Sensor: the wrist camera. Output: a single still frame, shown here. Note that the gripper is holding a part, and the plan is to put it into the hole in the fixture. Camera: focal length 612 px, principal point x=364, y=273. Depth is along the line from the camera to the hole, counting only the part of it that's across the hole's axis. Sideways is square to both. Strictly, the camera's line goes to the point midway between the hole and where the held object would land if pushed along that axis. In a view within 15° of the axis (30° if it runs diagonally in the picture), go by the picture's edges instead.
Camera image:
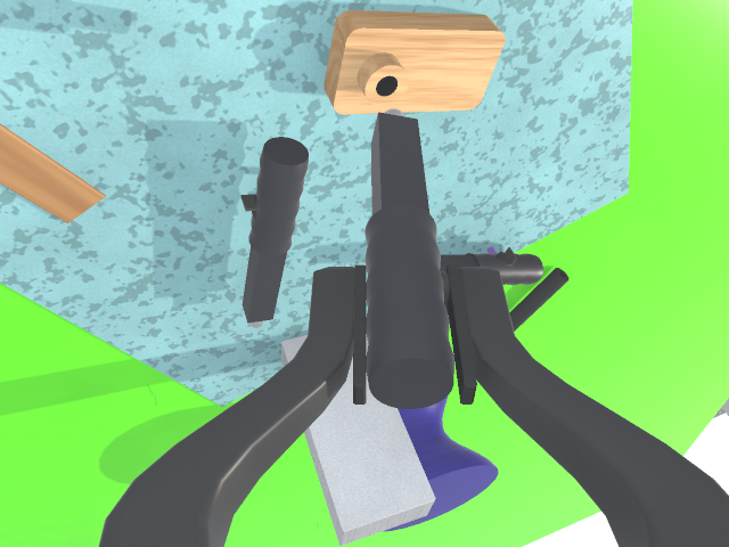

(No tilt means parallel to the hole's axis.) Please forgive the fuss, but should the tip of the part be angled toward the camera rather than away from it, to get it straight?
Yes

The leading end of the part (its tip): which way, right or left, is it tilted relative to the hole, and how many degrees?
Right, 13°

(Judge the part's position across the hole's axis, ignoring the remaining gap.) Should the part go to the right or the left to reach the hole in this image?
The right

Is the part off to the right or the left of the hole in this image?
The left

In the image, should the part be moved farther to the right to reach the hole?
Yes

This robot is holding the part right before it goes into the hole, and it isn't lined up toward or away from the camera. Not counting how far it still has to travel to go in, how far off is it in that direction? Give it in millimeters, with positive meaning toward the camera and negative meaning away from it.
+5.2 mm

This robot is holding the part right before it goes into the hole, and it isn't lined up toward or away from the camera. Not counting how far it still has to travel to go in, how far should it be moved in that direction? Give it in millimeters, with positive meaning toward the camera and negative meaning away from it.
-5.2 mm

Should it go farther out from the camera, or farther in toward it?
Farther out from the camera, 5.2 mm.
